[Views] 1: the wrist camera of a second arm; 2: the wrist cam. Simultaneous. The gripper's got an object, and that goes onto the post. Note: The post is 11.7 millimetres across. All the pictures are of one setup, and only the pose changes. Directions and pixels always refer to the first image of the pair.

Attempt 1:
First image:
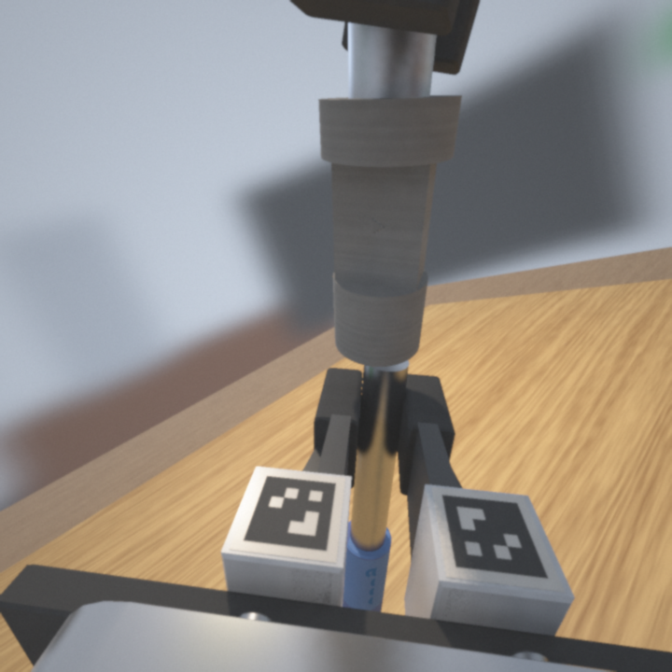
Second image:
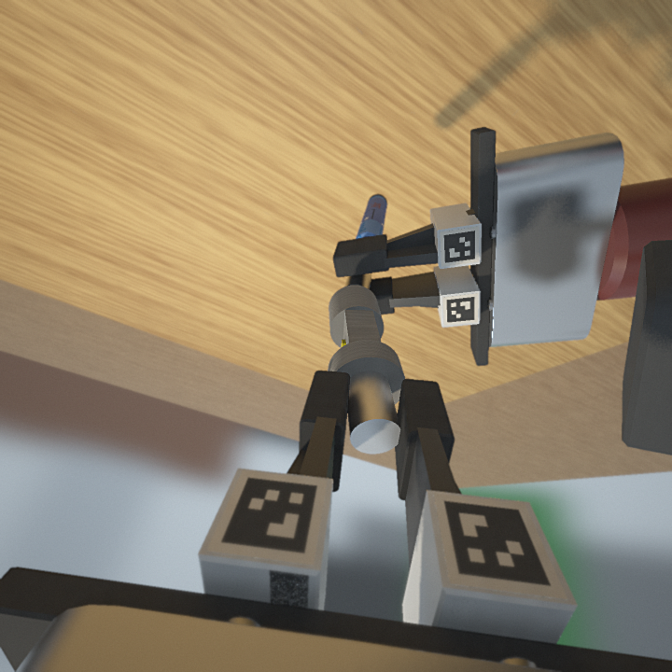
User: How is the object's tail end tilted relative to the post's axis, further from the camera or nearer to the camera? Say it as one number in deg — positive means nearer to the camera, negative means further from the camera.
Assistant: 12

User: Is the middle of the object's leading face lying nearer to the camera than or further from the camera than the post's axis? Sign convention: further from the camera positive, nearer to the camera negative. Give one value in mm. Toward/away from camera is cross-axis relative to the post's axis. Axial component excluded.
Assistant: 0.7

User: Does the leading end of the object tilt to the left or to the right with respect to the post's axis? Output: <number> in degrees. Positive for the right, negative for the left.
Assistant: 2

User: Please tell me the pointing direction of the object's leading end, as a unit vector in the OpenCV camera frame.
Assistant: [0.02, 0.83, 0.56]

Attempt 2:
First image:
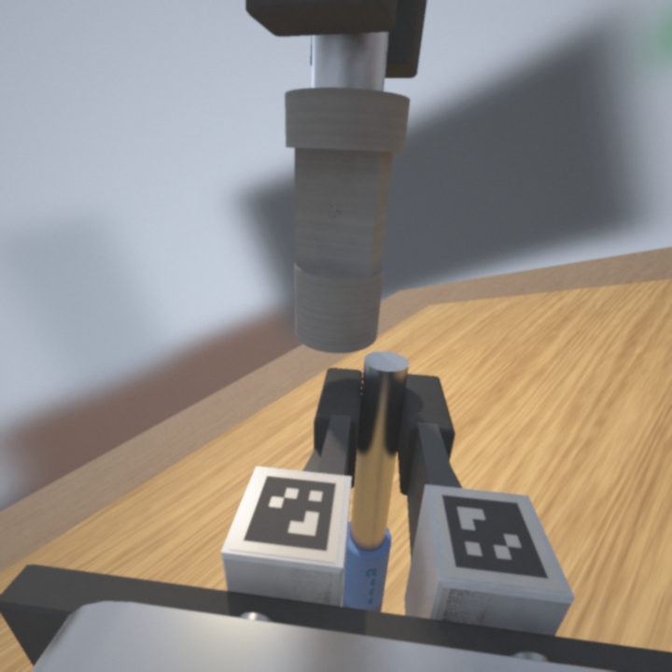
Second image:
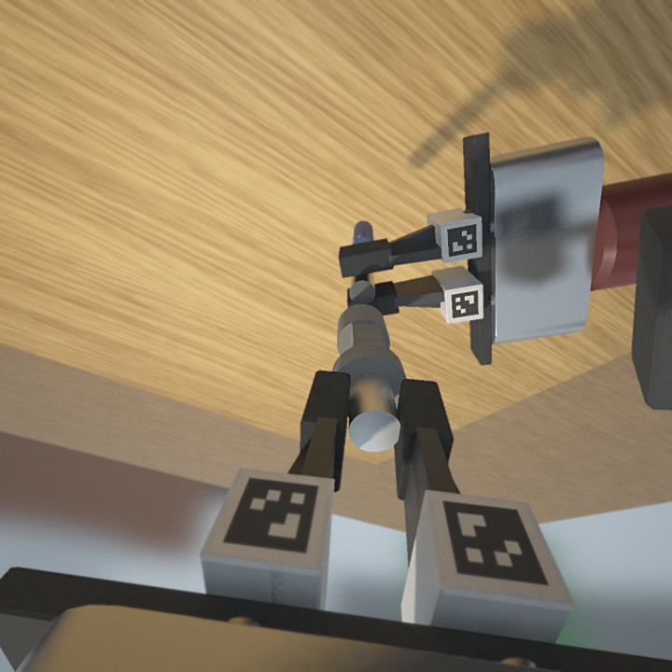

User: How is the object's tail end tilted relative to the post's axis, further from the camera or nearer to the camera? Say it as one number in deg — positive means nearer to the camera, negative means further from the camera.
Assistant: 4

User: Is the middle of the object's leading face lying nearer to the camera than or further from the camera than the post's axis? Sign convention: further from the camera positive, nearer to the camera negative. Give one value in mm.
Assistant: 2.9

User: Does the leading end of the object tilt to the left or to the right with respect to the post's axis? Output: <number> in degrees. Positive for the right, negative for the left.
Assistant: 0

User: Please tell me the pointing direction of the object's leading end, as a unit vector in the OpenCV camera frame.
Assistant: [-0.04, 0.89, 0.45]

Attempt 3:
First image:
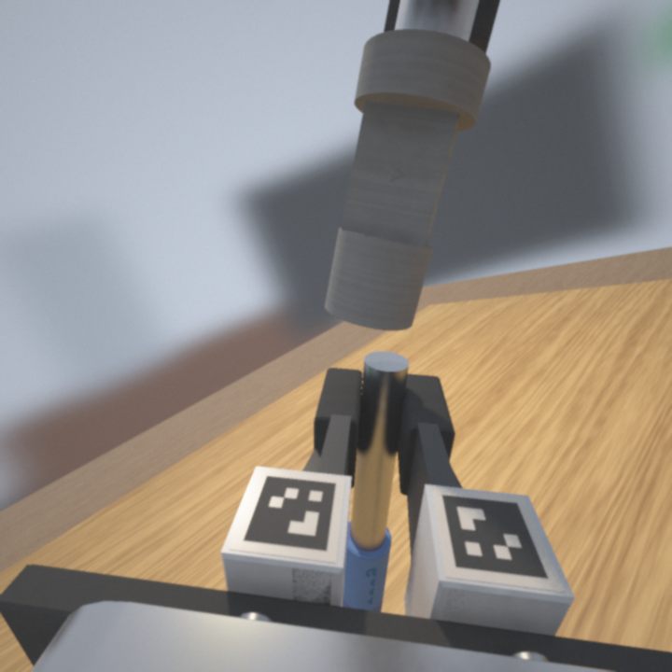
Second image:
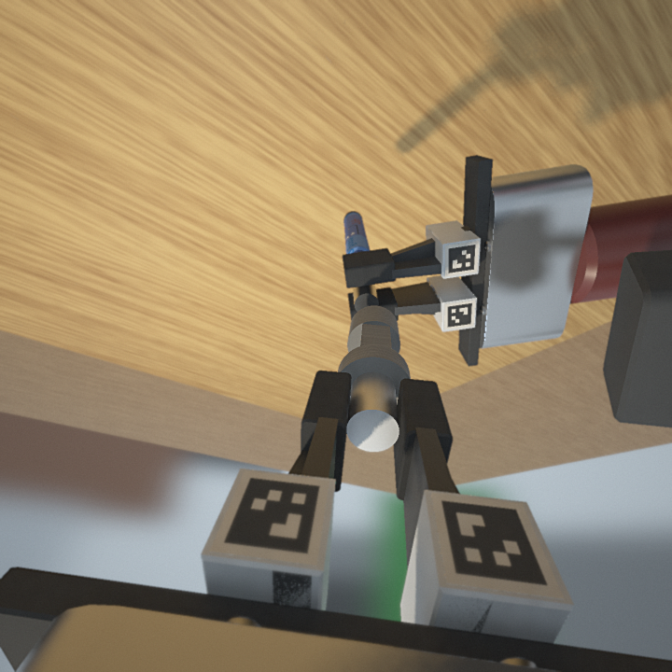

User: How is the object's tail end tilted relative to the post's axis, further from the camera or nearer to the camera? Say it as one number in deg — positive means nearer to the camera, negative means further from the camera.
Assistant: -5

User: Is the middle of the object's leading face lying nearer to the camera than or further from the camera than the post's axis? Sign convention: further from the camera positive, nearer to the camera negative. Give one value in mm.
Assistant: -2.1

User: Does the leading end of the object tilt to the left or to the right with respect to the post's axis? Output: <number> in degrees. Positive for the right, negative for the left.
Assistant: -8

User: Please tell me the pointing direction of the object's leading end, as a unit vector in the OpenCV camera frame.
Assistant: [-0.18, 0.93, 0.32]

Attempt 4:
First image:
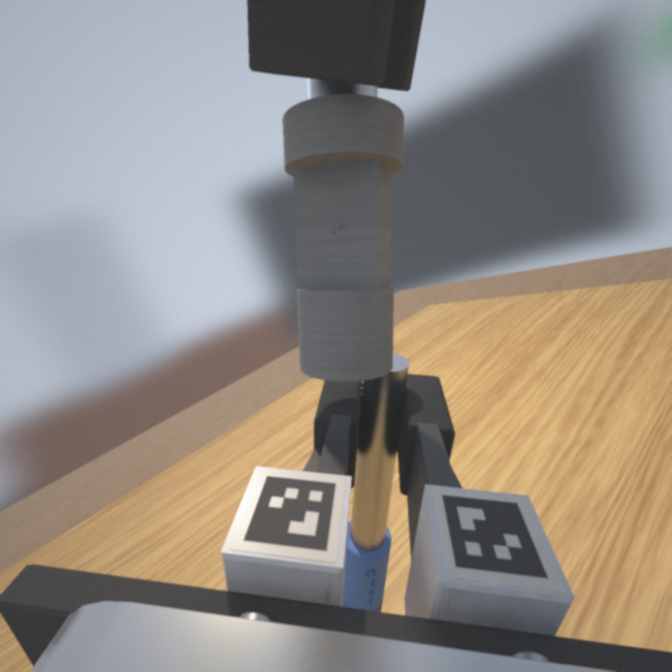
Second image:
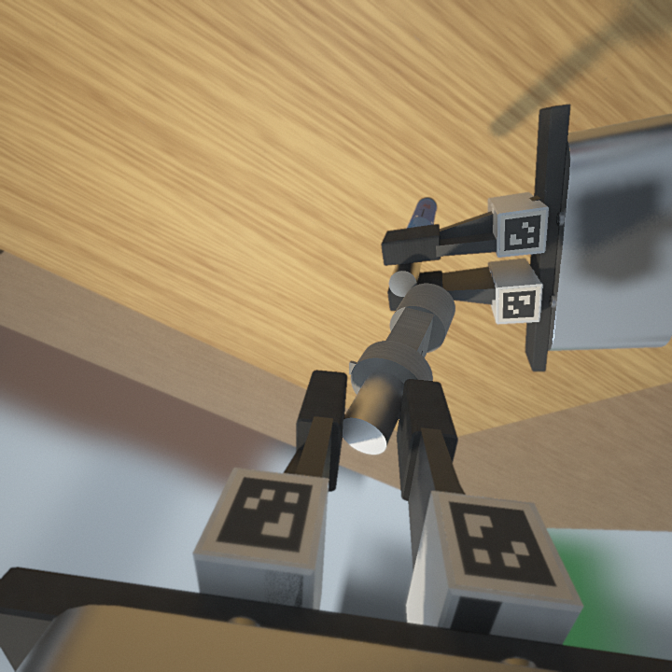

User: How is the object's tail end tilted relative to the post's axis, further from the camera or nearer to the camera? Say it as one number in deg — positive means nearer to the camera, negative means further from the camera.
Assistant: -12

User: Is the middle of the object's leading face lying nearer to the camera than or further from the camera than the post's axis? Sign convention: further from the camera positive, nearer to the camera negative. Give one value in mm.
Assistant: -10.5

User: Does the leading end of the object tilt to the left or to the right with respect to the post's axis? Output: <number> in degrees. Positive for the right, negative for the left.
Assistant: 5

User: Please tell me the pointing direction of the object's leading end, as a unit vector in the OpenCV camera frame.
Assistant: [0.02, 0.98, 0.19]

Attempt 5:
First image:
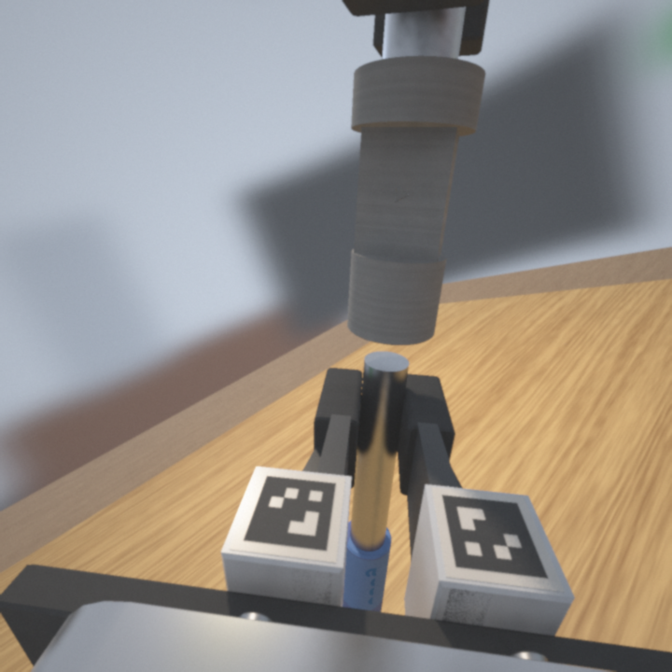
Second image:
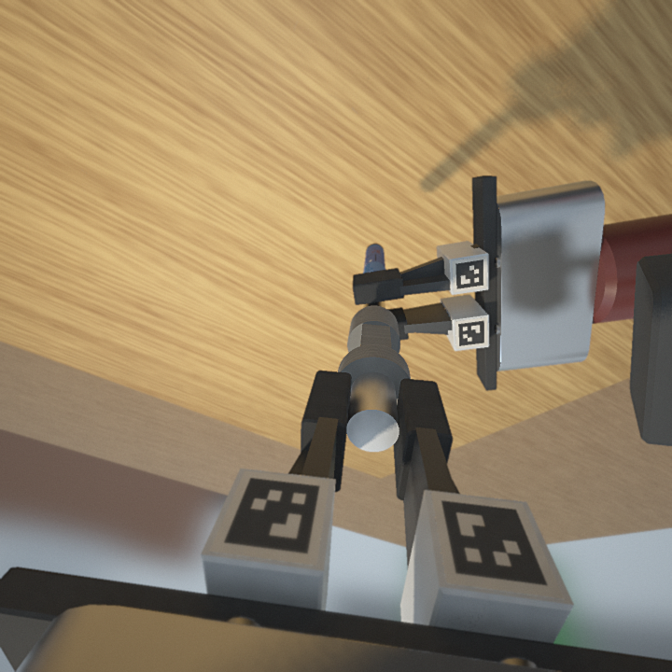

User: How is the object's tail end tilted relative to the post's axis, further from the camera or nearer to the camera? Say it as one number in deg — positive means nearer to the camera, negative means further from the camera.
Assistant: 0

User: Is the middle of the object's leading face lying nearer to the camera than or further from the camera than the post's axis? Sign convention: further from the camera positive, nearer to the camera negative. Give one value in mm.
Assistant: 0.0

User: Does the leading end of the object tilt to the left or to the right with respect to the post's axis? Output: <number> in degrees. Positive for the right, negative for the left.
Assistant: 0

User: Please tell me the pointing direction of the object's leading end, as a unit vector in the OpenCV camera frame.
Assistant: [-0.04, 0.92, 0.39]
